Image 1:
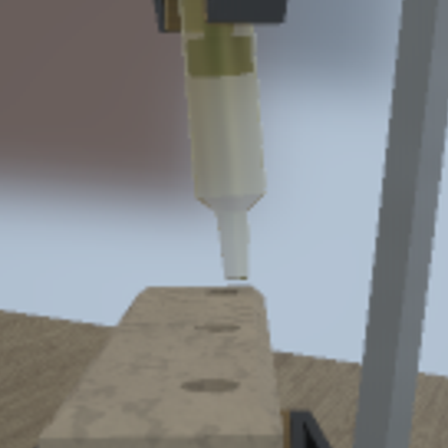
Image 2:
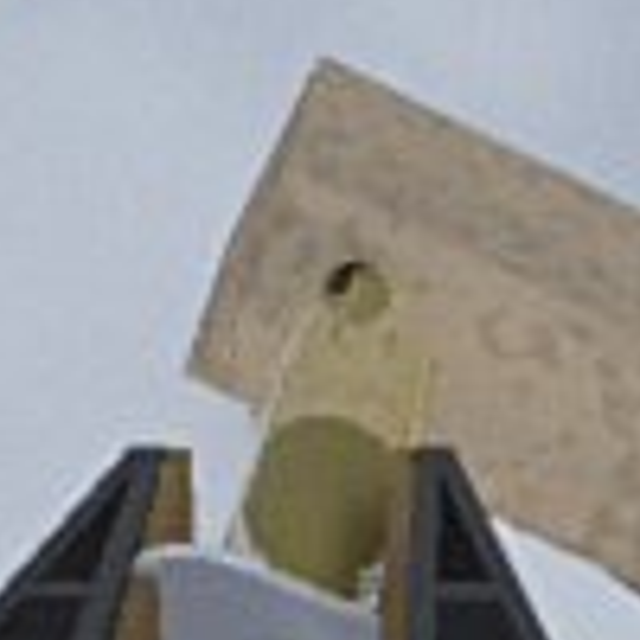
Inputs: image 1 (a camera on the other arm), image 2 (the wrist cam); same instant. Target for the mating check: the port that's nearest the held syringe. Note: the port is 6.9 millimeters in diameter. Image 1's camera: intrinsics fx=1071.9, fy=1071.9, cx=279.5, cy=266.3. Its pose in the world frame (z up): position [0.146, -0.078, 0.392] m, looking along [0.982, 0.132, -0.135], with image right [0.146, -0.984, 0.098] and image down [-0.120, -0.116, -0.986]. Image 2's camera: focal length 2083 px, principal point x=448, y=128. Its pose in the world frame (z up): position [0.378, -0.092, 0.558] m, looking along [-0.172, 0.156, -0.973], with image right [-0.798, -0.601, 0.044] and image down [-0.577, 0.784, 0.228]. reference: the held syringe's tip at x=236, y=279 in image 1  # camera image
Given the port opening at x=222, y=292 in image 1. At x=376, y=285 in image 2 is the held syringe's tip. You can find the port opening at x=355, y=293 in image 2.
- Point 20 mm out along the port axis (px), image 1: x=221, y=184
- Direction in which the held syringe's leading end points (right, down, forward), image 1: [0.07, 0.99, 0.09]
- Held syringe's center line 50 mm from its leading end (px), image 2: x=305, y=563
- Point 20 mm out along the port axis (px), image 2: x=341, y=378
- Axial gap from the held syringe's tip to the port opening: 2.6 mm
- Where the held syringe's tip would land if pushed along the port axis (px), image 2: x=377, y=275
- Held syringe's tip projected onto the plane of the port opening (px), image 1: x=237, y=293

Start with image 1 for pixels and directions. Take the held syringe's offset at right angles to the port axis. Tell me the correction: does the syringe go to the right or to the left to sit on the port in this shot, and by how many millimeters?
To the left, 2.7 millimeters

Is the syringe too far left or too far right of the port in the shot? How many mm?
Right, 2.7 mm

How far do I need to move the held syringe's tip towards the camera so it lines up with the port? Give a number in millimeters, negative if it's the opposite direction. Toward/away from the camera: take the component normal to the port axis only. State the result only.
-1.2

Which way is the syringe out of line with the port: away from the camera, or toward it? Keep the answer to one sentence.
It is out of line toward the camera.

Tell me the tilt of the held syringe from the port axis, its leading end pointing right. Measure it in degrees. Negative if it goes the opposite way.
4
